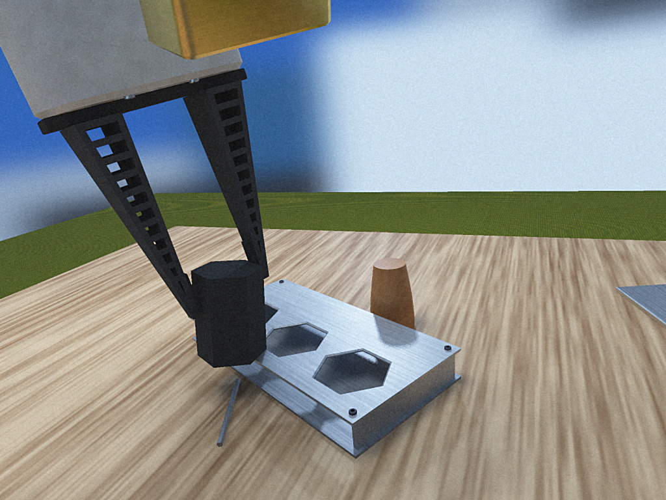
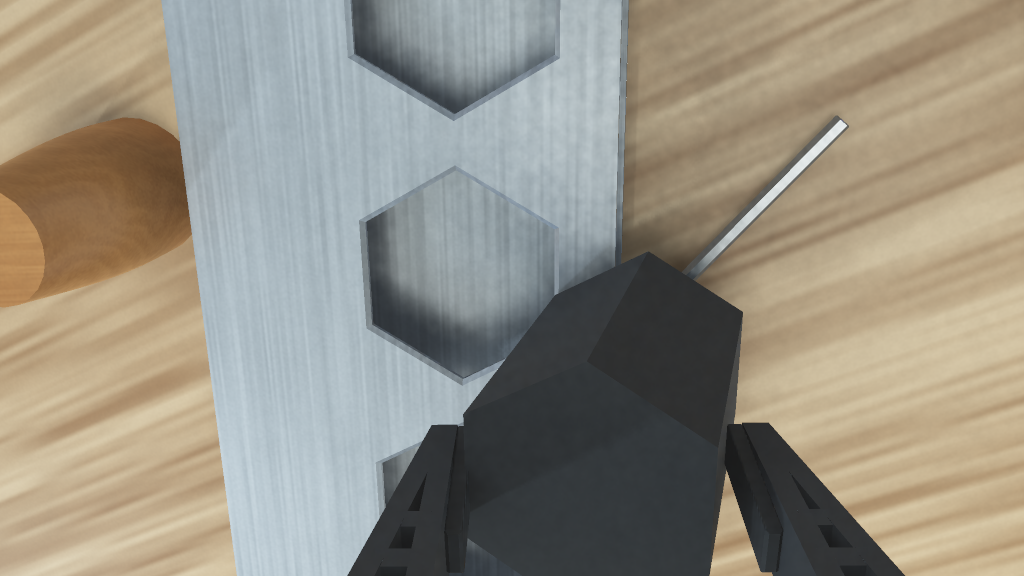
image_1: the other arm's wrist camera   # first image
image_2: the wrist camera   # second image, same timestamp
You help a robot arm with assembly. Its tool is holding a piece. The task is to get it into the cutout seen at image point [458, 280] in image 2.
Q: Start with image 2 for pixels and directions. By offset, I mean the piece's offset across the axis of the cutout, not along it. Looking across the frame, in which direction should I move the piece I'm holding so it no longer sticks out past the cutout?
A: To the left.
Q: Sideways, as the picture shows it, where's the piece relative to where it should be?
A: Too far right
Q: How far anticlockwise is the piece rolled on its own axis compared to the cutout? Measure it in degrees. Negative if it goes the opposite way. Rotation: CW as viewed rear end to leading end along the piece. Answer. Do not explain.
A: 0
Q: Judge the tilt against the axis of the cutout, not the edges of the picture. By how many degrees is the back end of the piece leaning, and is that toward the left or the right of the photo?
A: 6°, toward the left.
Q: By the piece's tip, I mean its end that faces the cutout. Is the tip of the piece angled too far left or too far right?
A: Too far right
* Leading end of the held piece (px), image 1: (232, 352)
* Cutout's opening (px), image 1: (293, 338)
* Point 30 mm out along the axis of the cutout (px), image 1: (288, 295)
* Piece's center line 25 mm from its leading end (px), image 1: (230, 314)
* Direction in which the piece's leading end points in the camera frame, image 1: [0.00, 0.97, 0.25]
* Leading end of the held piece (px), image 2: (644, 353)
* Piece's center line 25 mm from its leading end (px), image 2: (621, 408)
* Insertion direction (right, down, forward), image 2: [0.19, -0.32, 0.93]
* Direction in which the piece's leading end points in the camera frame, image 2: [0.30, -0.31, 0.90]
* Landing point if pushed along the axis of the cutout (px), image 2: (644, 348)
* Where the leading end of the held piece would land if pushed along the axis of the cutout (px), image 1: (233, 355)
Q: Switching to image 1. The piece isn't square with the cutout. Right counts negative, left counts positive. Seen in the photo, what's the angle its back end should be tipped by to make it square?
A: 6°
